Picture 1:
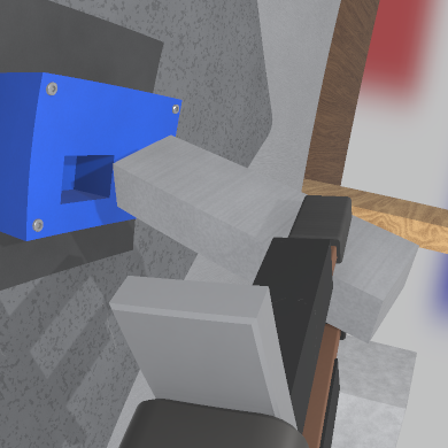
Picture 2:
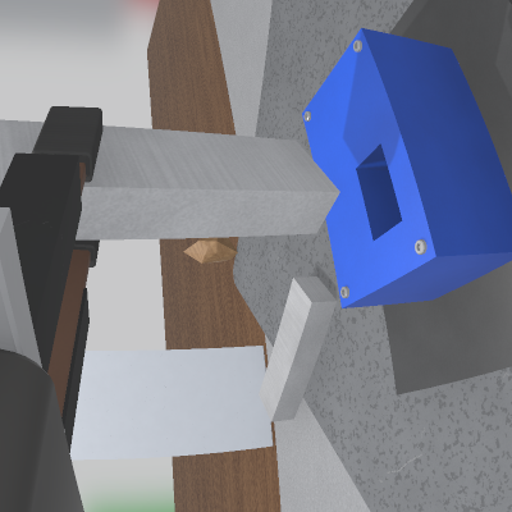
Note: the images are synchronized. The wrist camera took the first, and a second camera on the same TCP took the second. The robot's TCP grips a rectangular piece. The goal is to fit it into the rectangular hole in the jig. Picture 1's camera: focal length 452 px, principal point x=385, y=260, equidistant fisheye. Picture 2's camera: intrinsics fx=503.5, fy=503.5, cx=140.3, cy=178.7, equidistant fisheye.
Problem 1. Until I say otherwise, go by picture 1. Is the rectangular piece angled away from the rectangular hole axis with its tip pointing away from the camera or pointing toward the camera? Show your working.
If it were straight, the rectangular piece would be seen about 52° from end-on
It's seen about 48° from end-on
Its back end leans 52 - 48 = 4° toward the camera, so its tip points away from the camera
Answer: away
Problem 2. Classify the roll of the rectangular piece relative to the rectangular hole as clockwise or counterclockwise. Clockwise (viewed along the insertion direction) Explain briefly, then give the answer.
Across its tip, its midline runs from x=143, y=148 to x=145, y=189
Matched to the rectangular hole, that would run from x=150, y=146 to x=138, y=191
So it's rolled about 25° counterclockwise
Answer: counterclockwise
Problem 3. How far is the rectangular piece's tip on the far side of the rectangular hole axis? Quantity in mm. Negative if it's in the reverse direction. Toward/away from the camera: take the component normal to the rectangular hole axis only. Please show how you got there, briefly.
Picture 1: tip at x=144, y=169, rectangular hole at x=88, y=178
Picture 2: tip at x=306, y=185, rectangular hole at x=377, y=192
Let g be the gap along the axis, d the offset away from picture 1's camera, and s the offset downward in picture 1
s ≈ -8.0 mm
In picture 1 it looks 22.0 mm out along the axis: 0.72 g + 0.7 d + 0.02 s = 22.0
In picture 2 it looks -1.5 mm across the axis (down is positive): -0.95 d - 0.33 s = -1.5
Solving: g = 26.5 mm, d = 4.4 mm
Answer: 4.4
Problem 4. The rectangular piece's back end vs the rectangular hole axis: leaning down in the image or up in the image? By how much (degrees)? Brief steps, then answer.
Tip at x=144, y=169
50 mm back along its center line: x=238, y=216
If it were straight, that would be at x=251, y=190
The difference has a component of 28.0 px down in the image
At about 2.82 px/mm, that's 28.0 / 2.82 = 9.9 mm
Its back end leans asin(9.9 / 50) = 11° that way, so its tip points up in the image
Answer: down, 11°
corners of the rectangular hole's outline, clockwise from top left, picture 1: x=64, y=155, x=114, y=155, x=109, y=197, x=60, y=204
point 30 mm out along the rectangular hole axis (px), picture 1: x=139, y=189
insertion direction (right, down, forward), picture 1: [-0.97, -0.23, 0.09]
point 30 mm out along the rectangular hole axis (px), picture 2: x=309, y=189
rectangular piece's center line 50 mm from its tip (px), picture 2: x=186, y=182
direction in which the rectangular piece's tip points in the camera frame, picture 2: [0.93, 0.03, 0.37]
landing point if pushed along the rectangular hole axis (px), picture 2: x=364, y=188
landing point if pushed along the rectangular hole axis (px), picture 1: x=98, y=161
